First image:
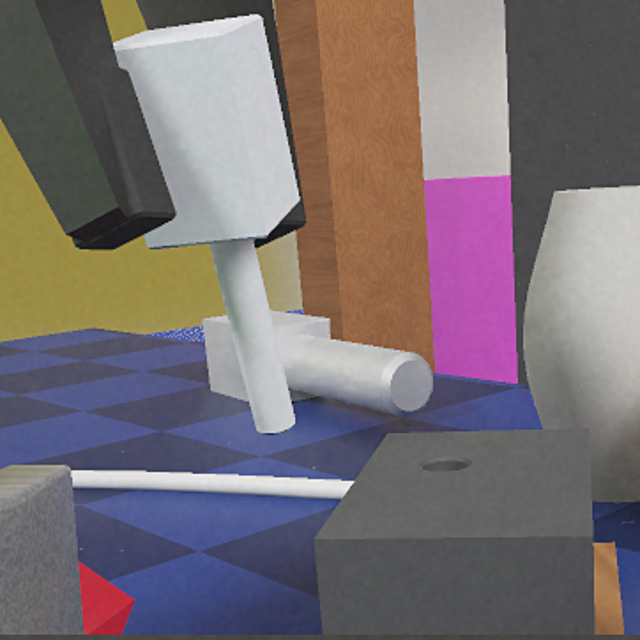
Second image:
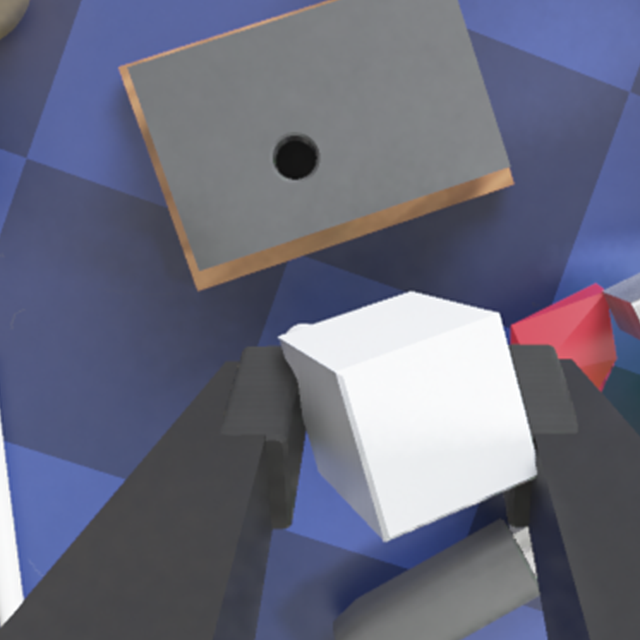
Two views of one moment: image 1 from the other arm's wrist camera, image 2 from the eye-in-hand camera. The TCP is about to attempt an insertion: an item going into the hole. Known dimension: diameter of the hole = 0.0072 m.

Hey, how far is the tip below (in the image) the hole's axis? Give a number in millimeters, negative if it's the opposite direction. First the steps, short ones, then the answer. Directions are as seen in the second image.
Tip at (302, 343), hole at (294, 157)
Gap along the axis ≈ 4.5 mm
Pushed straight in, it lands at (302, 339)
Its miss has a component of 181.8 px down in the image
Scale that way ≈ 6.18 px/mm
Offset = 181.8 / 6.18 = 29.4 mm
Answer: 29.4
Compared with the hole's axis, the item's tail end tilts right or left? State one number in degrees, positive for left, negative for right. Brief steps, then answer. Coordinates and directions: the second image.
Tip at (302, 343)
50 mm back along its center line: (411, 407)
If it were straight, that would be at (300, 421)
The difference has a component of 111.7 px right
At about 9.39 px/mm, that's 111.7 / 9.39 = 11.9 mm
Its tail end leans asin(11.9 / 50) = 14° that way, so its tip points left
Answer: -14
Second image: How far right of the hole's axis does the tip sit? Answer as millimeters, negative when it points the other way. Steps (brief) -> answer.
Tip at (302, 343), hole at (294, 157)
Gap along the axis ≈ 4.5 mm
Pushed straight in, it lands at (302, 339)
Its miss has a component of 6.4 px right
Scale that way ≈ 6.23 px/mm
Offset = 6.4 / 6.23 = 1.0 mm
Answer: 1.0
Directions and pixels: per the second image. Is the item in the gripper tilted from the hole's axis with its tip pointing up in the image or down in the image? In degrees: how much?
Down, 1°
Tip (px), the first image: (276, 426)
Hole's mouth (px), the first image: (445, 464)
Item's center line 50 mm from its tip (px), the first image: (197, 104)
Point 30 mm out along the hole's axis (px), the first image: (434, 262)
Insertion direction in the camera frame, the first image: [0.06, 0.96, 0.29]
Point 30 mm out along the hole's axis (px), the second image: (291, 149)
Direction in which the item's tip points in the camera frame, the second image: [-0.33, -0.04, 0.94]
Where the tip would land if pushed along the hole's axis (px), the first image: (279, 453)
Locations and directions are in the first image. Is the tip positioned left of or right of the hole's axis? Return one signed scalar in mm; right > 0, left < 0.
-25.8
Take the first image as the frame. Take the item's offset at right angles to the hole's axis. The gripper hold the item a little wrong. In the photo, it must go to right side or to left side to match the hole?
Right side
